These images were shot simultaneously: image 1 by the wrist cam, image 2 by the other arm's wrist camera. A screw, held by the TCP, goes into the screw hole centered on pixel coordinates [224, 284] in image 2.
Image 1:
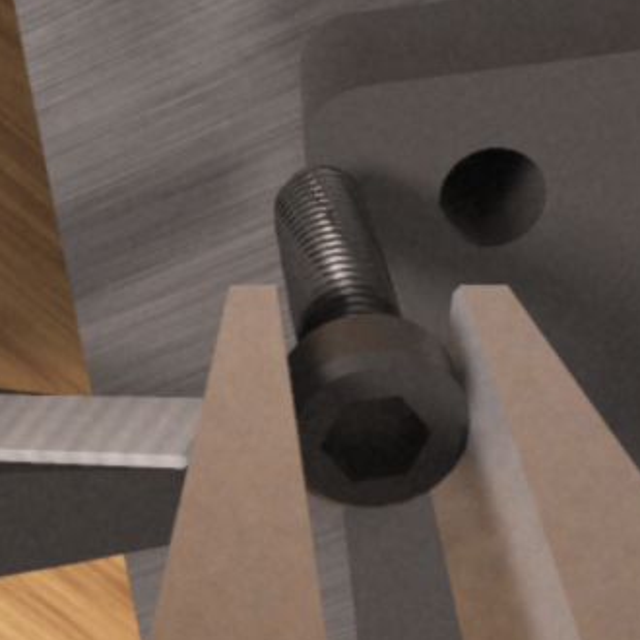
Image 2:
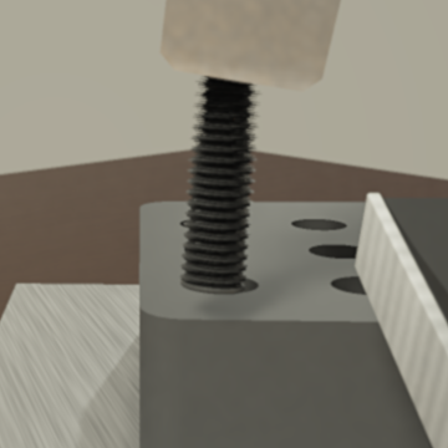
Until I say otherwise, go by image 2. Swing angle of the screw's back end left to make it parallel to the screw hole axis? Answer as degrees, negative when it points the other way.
+4
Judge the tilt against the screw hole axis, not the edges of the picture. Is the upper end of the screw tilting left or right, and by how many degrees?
Right, 4 degrees
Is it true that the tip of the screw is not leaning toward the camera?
No
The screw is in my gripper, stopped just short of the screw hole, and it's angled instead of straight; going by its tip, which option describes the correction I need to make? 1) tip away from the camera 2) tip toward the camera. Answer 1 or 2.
1
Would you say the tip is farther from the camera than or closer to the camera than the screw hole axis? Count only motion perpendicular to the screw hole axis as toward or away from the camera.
closer
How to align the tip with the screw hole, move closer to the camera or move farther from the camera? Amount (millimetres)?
farther, 14.9 mm
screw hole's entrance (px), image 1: (492,198)
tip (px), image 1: (318,206)
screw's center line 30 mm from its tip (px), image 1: (365,397)
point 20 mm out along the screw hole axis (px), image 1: (528,296)
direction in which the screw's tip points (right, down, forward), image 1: [0.00, -0.54, 0.84]
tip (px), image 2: (212,287)
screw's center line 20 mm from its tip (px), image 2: (225,119)
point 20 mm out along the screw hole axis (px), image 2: (226,135)
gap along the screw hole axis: 3.7 mm
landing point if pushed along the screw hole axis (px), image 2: (211,317)
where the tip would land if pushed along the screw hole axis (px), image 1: (317,190)
